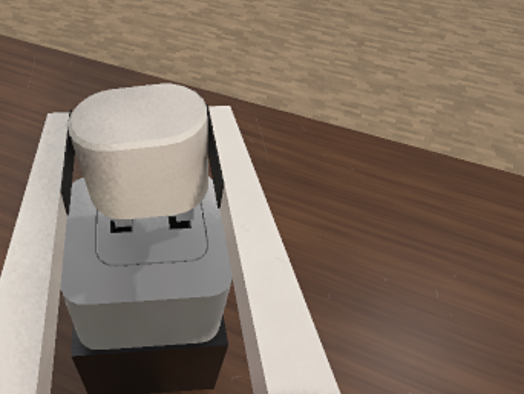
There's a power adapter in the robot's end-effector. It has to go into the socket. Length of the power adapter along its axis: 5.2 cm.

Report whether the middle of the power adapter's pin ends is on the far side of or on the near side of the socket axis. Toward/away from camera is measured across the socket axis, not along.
Near side
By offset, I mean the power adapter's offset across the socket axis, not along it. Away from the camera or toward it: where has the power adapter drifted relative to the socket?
Toward it
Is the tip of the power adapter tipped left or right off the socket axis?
Right
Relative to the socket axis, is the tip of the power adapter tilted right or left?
Right
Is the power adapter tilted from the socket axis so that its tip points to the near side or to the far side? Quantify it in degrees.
Near side, 1 degree
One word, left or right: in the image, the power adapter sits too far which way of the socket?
right
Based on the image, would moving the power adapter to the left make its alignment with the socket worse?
No
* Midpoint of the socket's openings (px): x=150, y=224
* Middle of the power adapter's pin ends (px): x=154, y=219
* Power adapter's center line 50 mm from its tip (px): x=137, y=118
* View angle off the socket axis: 33 degrees
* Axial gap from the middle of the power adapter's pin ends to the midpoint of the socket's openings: 5.3 mm
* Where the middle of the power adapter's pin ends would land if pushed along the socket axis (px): x=154, y=227
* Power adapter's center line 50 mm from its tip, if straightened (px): x=153, y=121
